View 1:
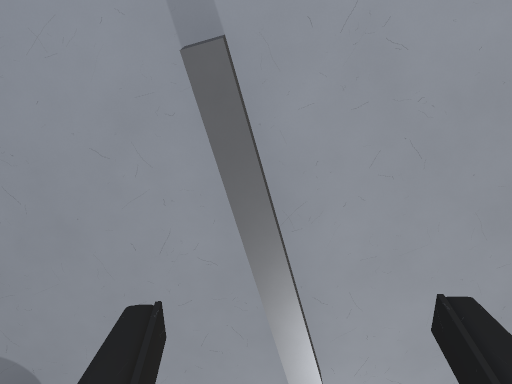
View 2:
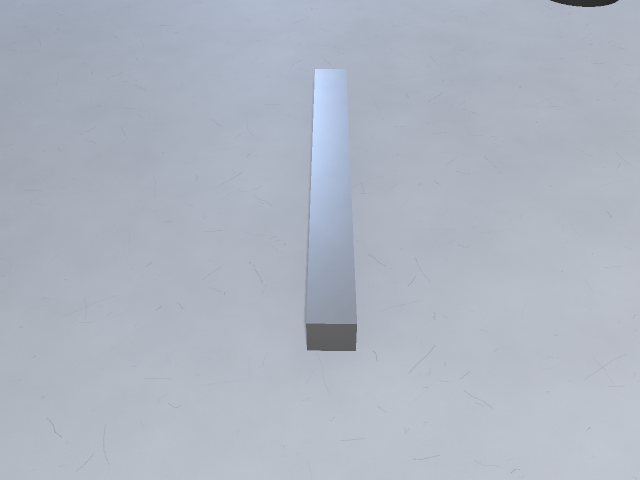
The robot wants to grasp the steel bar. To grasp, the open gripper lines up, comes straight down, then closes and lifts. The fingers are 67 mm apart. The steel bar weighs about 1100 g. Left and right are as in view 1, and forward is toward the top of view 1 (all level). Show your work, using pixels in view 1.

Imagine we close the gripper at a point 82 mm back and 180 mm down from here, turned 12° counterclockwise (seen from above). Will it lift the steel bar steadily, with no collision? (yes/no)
Open fingertips: (220, 250) and (316, 229)
Their height above the table: 12 mm
Way in: clear.
The fingers overlap it by 9 mm from their tips.
Width at the pads: 25 mm
Once gripped, the pads press on it head-on.
Weight: about 1100 g
Center of mass: (263, 242), 1 mm horizontally from the middle of where it's gripped
The pads can hold that.
Answer: yes
